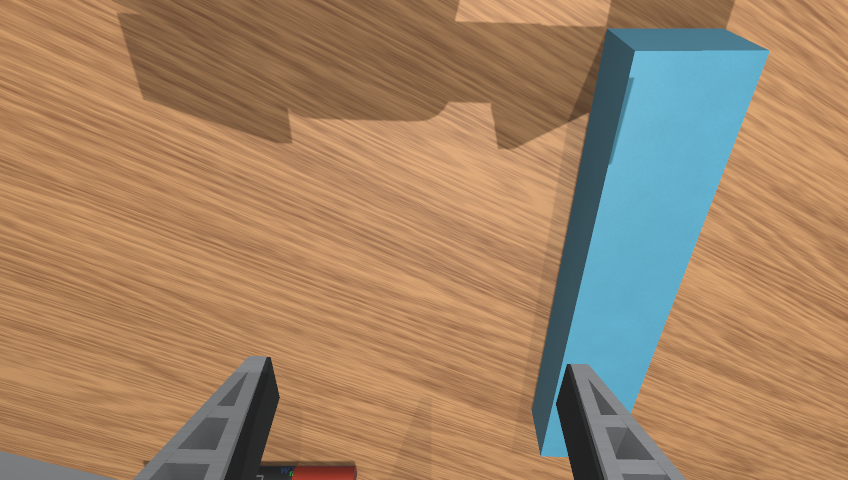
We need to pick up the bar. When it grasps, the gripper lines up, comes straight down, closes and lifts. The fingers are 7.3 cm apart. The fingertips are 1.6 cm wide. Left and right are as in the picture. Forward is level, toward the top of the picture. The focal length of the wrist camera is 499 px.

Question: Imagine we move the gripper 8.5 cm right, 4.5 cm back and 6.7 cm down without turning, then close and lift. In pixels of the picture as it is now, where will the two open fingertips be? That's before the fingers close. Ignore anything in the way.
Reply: (538, 320) and (713, 325)

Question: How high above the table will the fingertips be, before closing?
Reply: 3.6 cm

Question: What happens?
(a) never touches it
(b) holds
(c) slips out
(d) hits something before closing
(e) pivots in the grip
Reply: a
